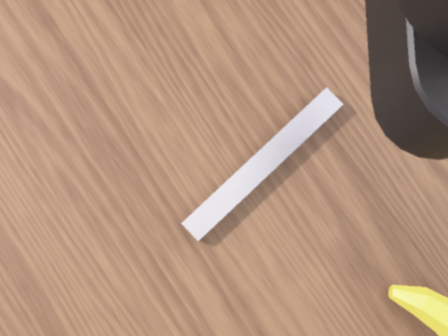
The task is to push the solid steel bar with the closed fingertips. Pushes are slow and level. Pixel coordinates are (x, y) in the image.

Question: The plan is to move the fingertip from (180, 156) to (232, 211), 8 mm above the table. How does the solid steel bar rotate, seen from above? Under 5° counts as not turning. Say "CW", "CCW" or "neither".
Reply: CCW
